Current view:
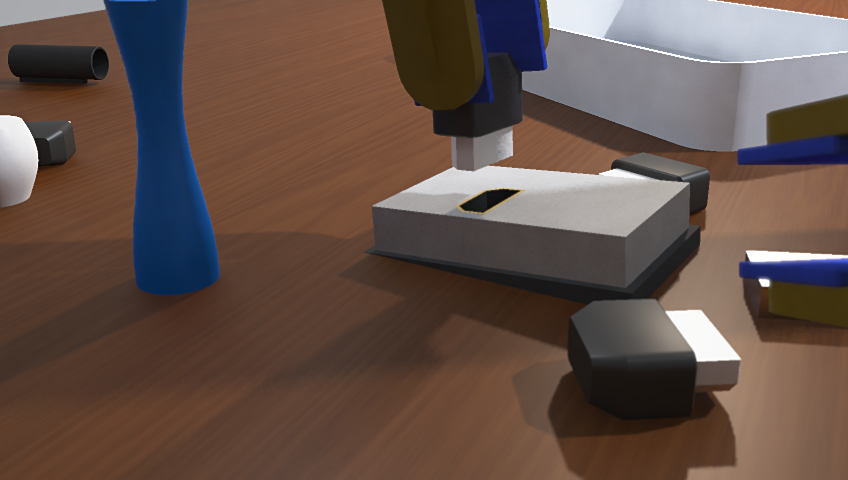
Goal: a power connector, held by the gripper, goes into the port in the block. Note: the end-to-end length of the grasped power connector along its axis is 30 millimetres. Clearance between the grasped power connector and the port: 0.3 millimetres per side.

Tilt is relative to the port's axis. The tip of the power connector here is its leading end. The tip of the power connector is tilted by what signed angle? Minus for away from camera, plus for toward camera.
+2°
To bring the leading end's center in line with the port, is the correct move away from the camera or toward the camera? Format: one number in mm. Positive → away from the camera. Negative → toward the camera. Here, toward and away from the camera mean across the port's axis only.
-1
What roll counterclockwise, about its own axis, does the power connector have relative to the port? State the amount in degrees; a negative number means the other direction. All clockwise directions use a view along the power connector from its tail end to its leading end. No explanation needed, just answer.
0
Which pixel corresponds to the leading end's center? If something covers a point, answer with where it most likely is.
(480, 162)
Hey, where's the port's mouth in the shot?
(487, 199)
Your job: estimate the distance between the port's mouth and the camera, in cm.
26.5 cm
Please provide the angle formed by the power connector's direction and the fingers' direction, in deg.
9°
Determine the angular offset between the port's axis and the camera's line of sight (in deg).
73°
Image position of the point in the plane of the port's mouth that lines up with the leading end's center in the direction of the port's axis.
(482, 199)
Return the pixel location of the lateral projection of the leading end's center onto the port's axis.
(485, 162)
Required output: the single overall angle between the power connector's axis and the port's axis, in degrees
3°
